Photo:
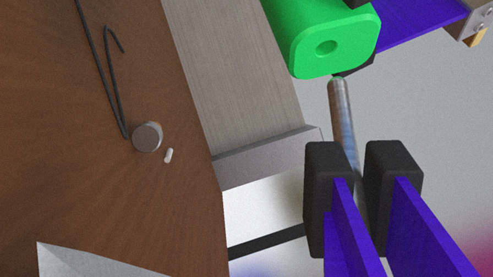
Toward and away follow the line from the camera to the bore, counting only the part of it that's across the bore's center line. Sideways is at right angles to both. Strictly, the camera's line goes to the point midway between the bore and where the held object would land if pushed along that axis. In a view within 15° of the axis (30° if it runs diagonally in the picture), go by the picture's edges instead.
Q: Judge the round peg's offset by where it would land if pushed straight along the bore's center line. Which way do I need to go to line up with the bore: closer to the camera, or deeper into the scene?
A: Deeper into the scene.
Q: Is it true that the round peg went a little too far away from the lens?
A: No
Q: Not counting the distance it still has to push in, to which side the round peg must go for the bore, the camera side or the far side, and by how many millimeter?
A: To the far side, 6 mm.
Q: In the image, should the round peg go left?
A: No
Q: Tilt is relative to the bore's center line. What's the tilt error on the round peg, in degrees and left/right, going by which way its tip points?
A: 13° right
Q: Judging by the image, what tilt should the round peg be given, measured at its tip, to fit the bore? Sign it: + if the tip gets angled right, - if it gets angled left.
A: -13°
